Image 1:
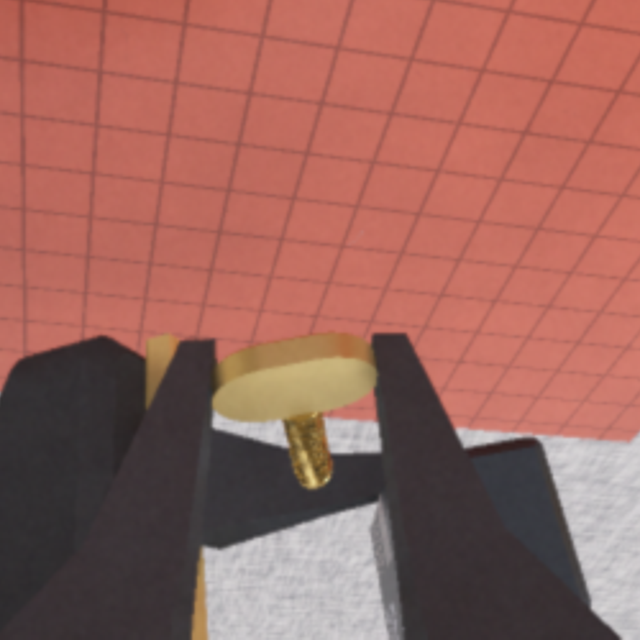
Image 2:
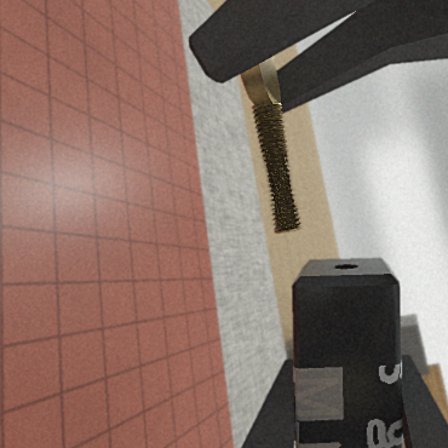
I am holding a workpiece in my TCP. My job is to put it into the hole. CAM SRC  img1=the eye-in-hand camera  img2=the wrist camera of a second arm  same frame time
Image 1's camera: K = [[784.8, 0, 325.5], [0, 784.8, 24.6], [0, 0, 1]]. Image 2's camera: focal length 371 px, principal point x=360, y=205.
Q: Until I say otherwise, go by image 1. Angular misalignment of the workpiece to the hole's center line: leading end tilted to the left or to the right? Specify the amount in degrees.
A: 4° right

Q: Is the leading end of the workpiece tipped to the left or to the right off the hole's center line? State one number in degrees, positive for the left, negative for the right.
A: -4

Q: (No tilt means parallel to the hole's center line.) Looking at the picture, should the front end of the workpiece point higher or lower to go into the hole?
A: higher

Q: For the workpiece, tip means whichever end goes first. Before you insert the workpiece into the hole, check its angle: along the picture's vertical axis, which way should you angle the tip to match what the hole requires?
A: Up

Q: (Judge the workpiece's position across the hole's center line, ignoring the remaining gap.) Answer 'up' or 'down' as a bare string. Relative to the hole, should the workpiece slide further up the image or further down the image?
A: down

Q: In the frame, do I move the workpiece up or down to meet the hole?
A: down
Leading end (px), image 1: x=313, y=468
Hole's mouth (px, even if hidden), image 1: x=479, y=533
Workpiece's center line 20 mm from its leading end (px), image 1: x=300, y=404
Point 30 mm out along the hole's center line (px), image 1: x=523, y=488
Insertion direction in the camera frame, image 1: [-0.01, 0.65, 0.76]
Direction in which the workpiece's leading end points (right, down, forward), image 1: [0.07, 0.75, 0.66]
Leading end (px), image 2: x=288, y=230
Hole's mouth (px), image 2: x=345, y=266
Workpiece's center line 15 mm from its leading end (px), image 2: x=272, y=141
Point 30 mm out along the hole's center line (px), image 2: x=343, y=134
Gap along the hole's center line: 10.5 mm
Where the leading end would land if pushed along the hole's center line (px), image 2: x=290, y=292
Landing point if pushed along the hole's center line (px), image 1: x=313, y=485
